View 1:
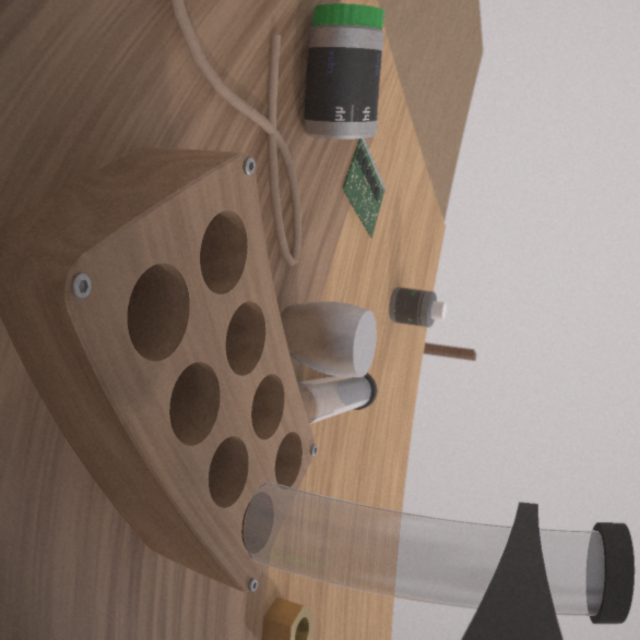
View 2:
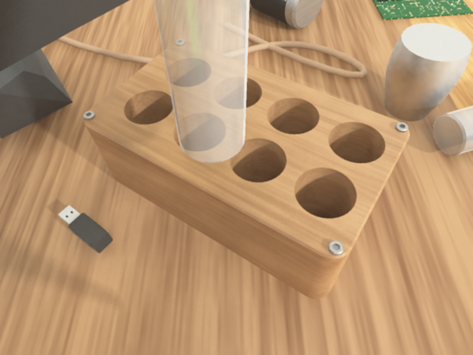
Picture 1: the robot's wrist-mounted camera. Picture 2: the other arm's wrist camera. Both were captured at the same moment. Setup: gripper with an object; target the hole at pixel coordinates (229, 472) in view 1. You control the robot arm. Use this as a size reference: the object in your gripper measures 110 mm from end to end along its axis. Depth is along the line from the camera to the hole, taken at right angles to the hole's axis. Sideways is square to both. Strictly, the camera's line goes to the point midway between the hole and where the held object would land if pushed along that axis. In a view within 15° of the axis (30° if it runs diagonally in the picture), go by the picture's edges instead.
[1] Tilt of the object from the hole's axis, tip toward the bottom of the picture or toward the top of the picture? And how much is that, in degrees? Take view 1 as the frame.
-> down, 1 degree

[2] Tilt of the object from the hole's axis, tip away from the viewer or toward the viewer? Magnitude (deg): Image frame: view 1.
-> toward, 2 degrees

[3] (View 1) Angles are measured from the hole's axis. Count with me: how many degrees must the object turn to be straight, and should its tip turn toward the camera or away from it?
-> 2 degrees, away from the camera.

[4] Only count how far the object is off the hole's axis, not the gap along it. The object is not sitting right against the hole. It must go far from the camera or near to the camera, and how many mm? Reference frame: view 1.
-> Far from the camera, by 18.2 mm.
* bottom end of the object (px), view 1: x=262, y=521
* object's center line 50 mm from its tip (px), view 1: x=417, y=557
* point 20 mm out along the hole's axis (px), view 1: x=275, y=487
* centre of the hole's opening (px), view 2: x=258, y=159
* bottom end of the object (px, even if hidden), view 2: x=212, y=139
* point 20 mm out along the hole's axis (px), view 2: x=258, y=130
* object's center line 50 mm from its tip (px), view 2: x=203, y=25
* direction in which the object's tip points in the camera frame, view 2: [0.00, 0.61, 0.79]
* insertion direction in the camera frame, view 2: [0.04, 0.59, 0.80]
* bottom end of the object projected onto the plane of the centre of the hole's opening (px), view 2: x=217, y=177
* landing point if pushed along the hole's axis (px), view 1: x=195, y=496
